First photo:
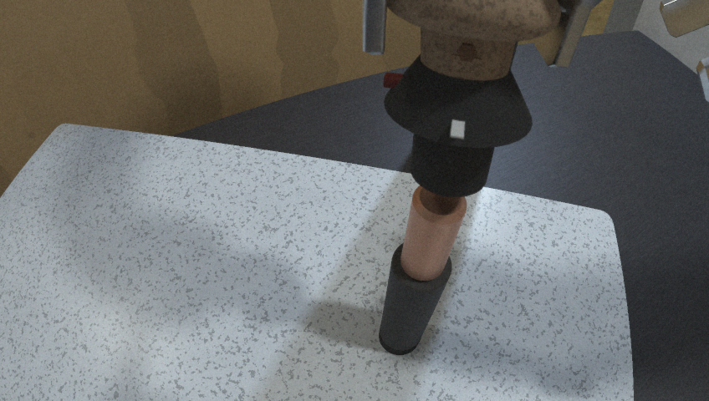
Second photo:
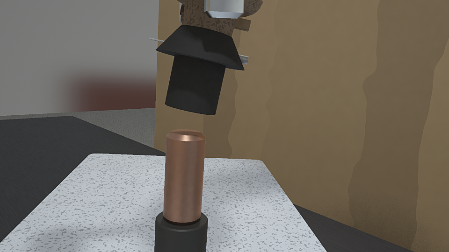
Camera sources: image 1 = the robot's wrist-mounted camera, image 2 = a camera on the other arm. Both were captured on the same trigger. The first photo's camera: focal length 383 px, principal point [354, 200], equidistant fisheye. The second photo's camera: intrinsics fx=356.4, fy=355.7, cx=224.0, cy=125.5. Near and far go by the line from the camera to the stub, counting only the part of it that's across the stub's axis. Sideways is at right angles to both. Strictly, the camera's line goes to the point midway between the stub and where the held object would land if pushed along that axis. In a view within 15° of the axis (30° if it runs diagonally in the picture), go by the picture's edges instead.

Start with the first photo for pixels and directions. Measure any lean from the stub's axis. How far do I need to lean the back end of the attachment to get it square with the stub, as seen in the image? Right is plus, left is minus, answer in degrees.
4°
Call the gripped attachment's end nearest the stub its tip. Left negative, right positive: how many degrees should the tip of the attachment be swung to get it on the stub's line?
-4°
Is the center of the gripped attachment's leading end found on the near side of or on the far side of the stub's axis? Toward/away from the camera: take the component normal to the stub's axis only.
far side
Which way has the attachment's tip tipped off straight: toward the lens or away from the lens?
Toward the lens, by 8°.
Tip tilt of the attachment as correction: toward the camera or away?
As correction, the tip should be tilted 8° away from the camera.
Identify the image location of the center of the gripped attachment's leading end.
[448, 172]
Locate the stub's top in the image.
[441, 197]
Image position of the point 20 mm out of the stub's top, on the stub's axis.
[453, 150]
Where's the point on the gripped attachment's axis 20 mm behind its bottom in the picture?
[458, 111]
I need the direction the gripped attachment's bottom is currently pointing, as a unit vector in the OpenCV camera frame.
[0.02, 0.74, 0.67]
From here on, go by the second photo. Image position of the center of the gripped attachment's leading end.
[190, 109]
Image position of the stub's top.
[186, 132]
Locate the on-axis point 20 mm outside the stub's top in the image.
[188, 87]
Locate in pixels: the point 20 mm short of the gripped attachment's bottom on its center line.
[199, 64]
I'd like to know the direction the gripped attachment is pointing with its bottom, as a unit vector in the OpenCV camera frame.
[-0.22, 0.97, 0.11]
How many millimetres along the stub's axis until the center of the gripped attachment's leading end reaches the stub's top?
10 mm
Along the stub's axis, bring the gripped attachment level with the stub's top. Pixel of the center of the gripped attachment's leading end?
[189, 132]
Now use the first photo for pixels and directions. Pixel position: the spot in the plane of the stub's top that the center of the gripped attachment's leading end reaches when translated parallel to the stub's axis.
[442, 195]
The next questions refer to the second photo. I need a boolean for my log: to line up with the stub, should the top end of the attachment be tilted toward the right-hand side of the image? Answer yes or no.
no
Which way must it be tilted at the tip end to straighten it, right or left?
right
